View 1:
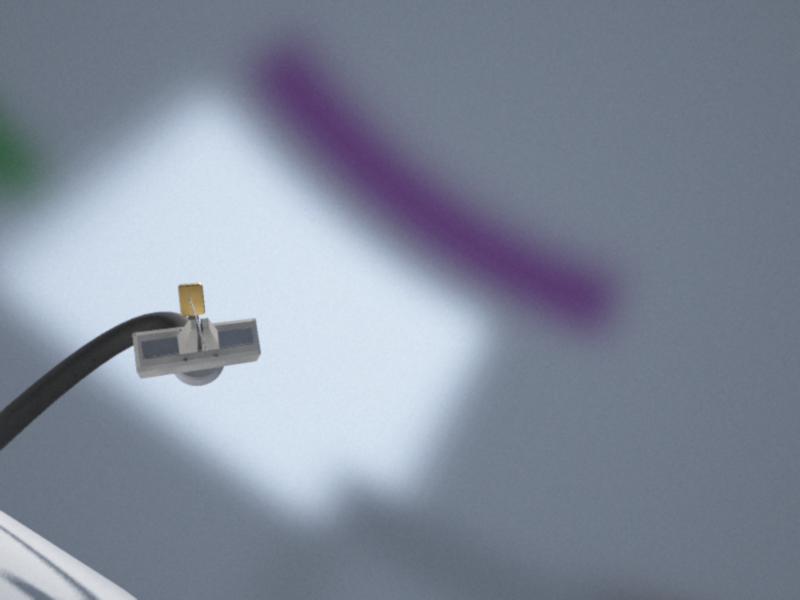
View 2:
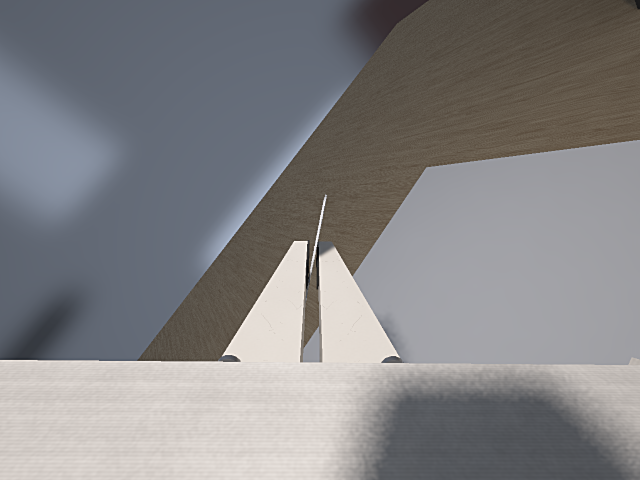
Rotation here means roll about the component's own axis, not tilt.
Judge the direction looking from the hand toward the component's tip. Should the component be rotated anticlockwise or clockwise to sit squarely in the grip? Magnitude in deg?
10° anticlockwise
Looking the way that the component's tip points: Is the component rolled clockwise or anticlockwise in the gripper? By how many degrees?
10° clockwise
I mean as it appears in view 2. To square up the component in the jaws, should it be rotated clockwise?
No
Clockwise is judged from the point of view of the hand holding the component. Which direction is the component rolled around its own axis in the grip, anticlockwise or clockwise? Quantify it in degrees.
10° clockwise
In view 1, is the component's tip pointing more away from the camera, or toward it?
Toward
